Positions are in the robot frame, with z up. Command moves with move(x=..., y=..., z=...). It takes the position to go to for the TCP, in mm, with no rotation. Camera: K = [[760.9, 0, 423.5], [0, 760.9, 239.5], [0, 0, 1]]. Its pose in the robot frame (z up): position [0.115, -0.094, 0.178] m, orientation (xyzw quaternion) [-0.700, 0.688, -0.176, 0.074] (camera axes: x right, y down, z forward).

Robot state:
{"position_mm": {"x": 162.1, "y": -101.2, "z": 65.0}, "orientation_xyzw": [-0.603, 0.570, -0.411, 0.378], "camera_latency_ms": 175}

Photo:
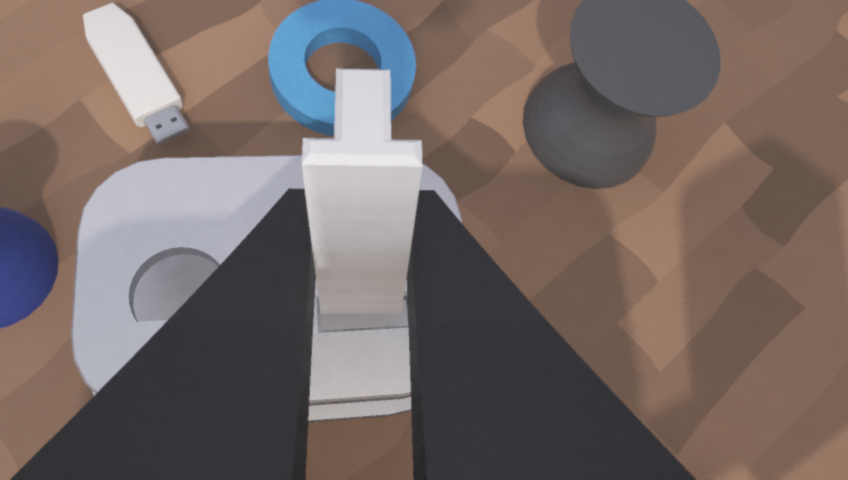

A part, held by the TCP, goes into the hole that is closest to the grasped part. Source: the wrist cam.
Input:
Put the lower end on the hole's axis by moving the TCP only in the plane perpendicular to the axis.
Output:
move(x=161.4, y=-101.7, z=65.0)
